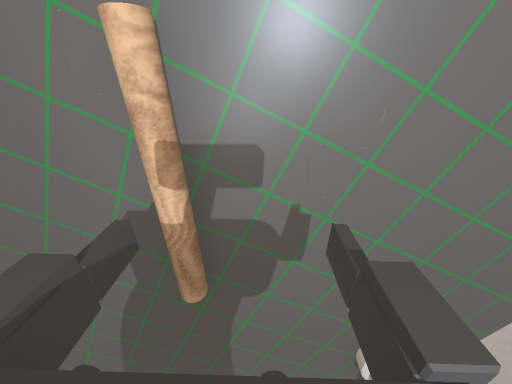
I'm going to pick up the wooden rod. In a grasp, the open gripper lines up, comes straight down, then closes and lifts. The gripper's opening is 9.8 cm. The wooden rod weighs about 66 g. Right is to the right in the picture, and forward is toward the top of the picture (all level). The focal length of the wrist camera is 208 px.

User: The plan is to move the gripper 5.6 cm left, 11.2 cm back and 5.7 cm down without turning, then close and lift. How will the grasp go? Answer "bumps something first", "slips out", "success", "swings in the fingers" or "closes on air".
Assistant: success

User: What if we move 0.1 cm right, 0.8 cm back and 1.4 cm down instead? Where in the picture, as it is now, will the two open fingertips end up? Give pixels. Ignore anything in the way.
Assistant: (153, 230) and (322, 233)

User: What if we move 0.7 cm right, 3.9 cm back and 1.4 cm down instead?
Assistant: (172, 268) and (323, 271)

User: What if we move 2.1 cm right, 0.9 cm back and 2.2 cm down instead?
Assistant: (190, 224) and (350, 227)

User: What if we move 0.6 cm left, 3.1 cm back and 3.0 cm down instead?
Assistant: (161, 242) and (300, 245)

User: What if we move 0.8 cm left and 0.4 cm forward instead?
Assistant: (116, 227) and (312, 231)

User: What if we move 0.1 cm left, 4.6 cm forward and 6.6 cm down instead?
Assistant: (168, 120) and (310, 121)

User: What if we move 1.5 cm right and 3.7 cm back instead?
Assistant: (176, 285) and (343, 289)
